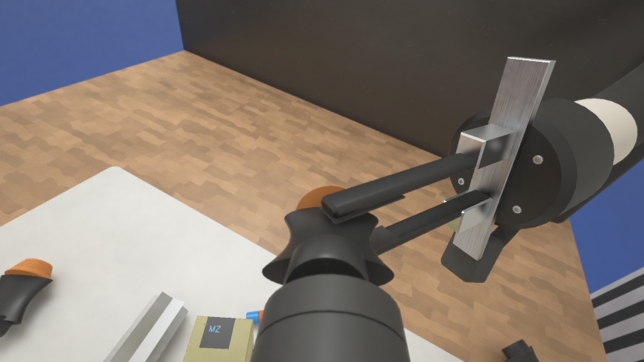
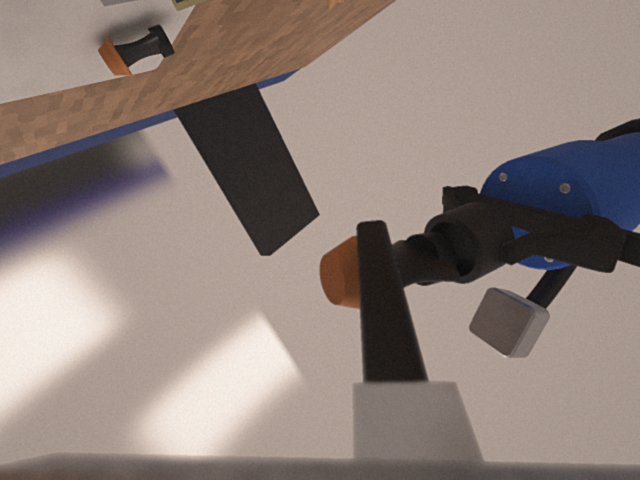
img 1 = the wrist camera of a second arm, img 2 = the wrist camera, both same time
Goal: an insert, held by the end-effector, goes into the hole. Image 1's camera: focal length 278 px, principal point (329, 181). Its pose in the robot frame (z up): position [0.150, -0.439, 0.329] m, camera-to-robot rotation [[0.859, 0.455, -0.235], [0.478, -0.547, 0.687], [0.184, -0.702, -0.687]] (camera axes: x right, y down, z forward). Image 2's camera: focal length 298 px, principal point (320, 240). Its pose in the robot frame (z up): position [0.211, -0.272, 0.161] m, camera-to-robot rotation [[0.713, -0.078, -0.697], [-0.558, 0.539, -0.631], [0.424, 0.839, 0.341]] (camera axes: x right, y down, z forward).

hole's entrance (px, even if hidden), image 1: (331, 320)
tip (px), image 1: (326, 293)
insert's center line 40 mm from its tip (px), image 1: (330, 229)
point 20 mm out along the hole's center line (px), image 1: (333, 266)
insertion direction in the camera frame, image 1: [-0.04, 0.50, -0.86]
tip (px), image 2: (436, 256)
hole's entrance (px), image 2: (449, 249)
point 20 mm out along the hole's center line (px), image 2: (421, 262)
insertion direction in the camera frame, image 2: [0.88, -0.31, 0.36]
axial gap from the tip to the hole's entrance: 7.5 mm
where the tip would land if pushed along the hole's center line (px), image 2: (446, 251)
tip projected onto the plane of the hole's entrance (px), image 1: (325, 316)

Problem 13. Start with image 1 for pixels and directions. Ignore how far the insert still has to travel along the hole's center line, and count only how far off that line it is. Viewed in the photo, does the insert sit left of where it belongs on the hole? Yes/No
Yes

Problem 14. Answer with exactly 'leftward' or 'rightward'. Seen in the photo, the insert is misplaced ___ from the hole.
leftward

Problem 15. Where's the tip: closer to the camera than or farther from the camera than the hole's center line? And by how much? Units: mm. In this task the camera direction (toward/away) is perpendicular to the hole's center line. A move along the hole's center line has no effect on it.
closer, 2.0 mm

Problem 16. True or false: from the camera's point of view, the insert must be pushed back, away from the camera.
True

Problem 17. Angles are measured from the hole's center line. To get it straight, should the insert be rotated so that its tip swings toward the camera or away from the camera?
Away from the camera

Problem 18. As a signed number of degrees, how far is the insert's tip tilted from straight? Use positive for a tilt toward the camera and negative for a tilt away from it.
+11°
